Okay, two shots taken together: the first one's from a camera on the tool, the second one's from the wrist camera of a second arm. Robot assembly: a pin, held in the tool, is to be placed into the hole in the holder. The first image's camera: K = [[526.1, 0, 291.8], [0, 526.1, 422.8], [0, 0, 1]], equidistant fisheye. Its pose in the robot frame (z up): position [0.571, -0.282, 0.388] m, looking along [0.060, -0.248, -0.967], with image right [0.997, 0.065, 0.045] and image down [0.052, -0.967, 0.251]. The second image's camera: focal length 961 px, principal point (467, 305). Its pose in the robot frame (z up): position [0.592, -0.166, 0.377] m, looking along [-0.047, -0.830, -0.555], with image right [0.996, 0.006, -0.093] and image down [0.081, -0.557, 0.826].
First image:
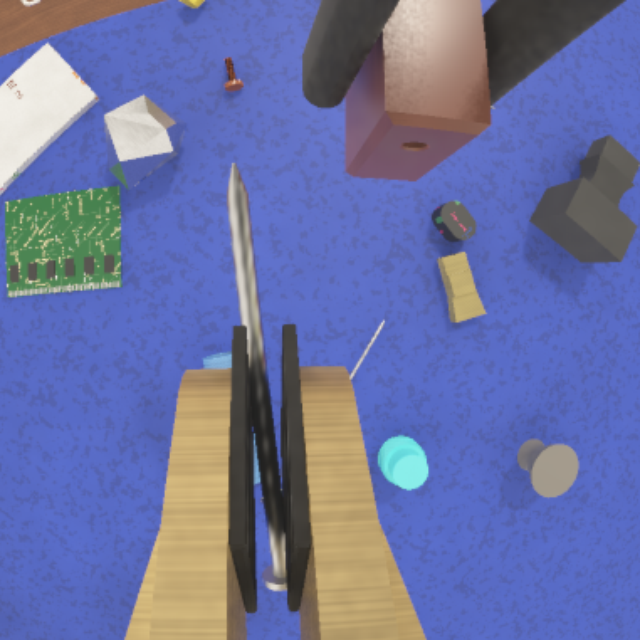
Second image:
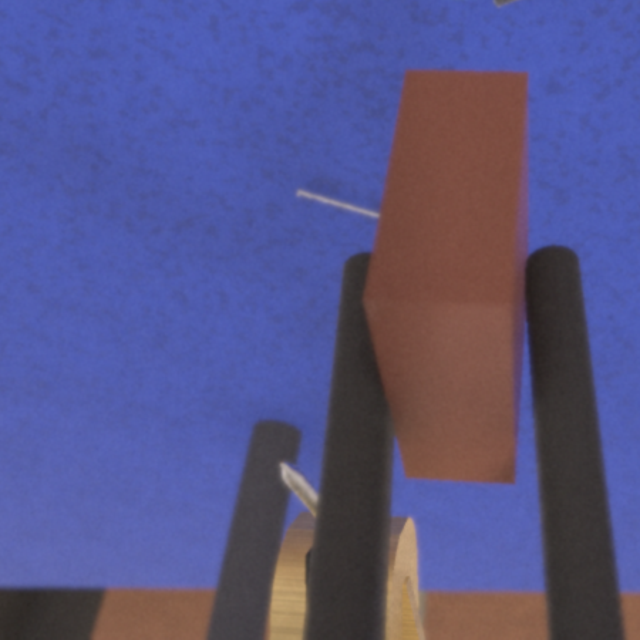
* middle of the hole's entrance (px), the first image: (414, 146)
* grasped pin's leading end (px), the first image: (233, 163)
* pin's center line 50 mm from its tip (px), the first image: (283, 579)
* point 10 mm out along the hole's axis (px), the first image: (415, 226)
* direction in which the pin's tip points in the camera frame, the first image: [-0.10, -0.95, -0.30]
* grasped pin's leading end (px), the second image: (282, 462)
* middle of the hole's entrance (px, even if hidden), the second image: (463, 418)
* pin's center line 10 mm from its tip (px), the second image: (308, 493)
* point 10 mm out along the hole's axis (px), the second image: (467, 458)
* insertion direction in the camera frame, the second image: [-0.05, -0.58, -0.81]
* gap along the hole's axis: 4.3 mm
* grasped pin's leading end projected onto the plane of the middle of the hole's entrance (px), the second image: (274, 445)
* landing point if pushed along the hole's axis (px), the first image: (234, 126)
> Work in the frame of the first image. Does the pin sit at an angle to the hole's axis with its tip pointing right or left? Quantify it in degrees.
left, 5.7°
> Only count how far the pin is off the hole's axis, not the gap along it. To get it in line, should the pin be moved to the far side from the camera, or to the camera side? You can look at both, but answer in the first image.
To the far side from the camera, 7.3 mm.
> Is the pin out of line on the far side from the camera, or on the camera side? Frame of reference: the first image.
On the camera side, 7.3 mm.
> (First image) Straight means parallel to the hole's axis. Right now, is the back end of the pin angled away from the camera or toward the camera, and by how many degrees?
Away from the camera, 4.6 degrees
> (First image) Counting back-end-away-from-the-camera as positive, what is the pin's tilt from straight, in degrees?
4.6 degrees
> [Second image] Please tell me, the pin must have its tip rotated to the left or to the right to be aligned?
To the right.
